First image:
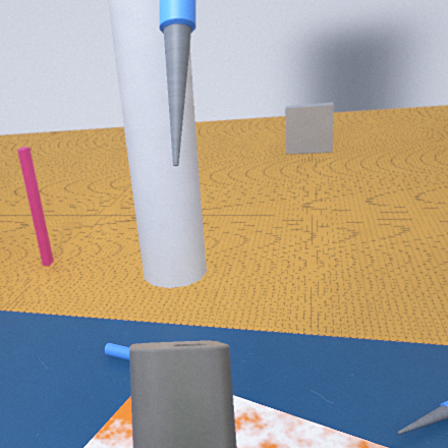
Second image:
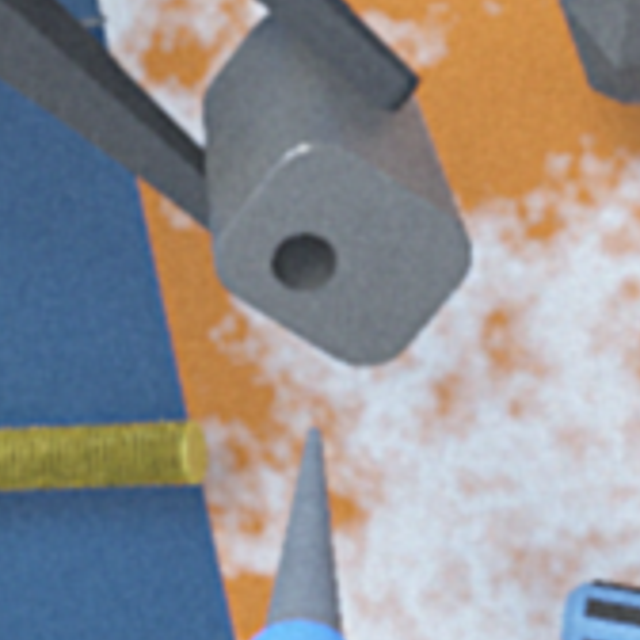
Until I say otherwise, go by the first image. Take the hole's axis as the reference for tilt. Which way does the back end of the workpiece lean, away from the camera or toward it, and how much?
Toward the camera, 5 degrees.
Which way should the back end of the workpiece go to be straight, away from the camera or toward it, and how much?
Away from the camera, 5 degrees.
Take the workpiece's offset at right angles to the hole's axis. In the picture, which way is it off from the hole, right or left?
left
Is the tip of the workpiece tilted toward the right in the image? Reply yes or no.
no
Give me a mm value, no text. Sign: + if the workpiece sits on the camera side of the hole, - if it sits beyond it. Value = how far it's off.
4.9
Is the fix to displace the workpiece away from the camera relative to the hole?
Yes
